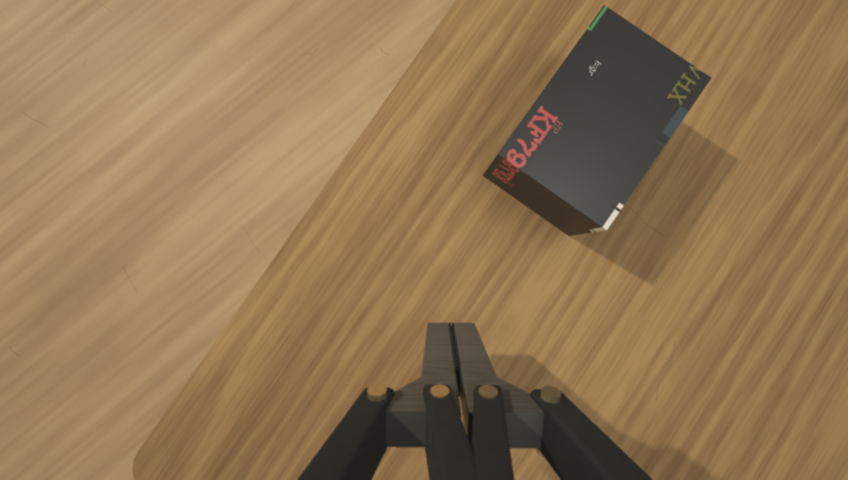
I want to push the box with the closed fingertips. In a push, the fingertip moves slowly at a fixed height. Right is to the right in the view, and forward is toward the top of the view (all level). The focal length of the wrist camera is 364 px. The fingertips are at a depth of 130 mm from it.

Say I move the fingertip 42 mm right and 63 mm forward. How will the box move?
It slides along with almost no turn.
